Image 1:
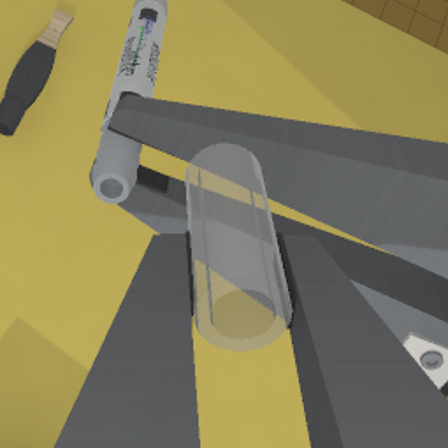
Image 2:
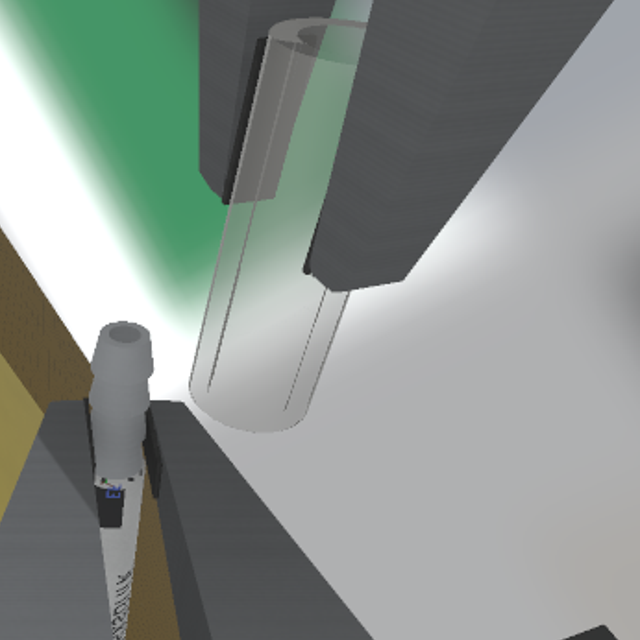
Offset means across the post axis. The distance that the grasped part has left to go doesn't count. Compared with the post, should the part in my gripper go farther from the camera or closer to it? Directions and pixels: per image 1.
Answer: It should go farther from the camera.

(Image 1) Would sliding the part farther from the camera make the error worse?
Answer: No

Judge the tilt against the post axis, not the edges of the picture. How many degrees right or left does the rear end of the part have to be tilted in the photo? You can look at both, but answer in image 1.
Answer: 3.9° left.

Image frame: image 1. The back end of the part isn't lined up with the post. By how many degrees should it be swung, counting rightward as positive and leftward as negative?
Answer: -3.9°

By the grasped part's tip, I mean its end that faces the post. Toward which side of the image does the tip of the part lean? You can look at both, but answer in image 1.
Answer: Left

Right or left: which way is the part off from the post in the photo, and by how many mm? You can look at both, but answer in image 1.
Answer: Right, 24.2 mm

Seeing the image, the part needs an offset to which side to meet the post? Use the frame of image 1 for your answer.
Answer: The left

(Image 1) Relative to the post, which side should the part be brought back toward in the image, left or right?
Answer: Left

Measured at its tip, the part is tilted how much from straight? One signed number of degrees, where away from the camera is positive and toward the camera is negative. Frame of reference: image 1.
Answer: +1.8°
